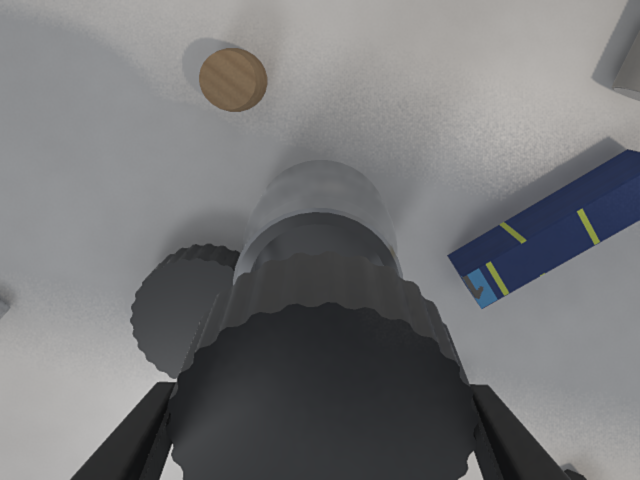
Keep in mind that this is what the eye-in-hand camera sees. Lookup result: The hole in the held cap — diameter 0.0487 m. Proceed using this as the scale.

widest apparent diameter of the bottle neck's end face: 165 px
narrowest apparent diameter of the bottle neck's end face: 153 px
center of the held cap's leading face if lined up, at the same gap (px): (315, 365)
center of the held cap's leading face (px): (322, 370)
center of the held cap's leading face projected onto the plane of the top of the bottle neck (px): (323, 296)

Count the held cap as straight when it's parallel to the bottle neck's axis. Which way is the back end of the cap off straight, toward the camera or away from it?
Away from the camera, by 6°.
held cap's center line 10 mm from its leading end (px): (322, 403)
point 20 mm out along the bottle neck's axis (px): (316, 324)

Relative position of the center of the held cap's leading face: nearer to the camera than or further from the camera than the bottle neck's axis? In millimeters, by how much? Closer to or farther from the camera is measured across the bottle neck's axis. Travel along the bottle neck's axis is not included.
further, 1.1 mm

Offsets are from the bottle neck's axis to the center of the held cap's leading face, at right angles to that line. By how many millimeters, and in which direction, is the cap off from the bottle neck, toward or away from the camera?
1.1 mm away from the camera
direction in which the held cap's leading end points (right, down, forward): [0.01, -0.39, 0.92]
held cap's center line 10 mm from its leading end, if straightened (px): (321, 398)
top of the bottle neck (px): (318, 292)

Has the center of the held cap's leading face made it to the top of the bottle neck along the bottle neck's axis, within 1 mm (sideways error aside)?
no
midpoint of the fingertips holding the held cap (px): (322, 393)
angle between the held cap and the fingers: 0°
